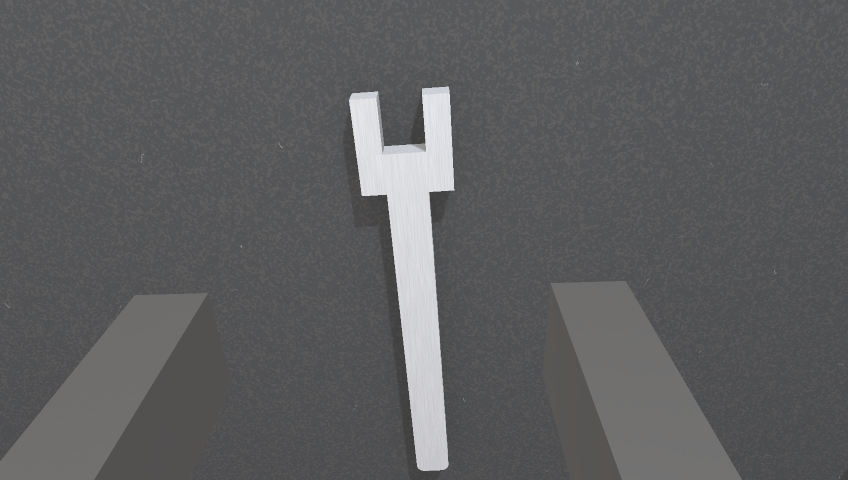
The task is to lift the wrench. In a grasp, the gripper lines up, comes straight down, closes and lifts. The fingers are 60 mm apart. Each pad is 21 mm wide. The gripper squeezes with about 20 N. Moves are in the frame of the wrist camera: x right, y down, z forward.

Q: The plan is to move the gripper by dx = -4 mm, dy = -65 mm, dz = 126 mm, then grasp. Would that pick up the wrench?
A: No

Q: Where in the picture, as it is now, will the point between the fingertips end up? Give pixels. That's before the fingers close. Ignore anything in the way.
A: (396, 124)

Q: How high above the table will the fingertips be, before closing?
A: 25 mm
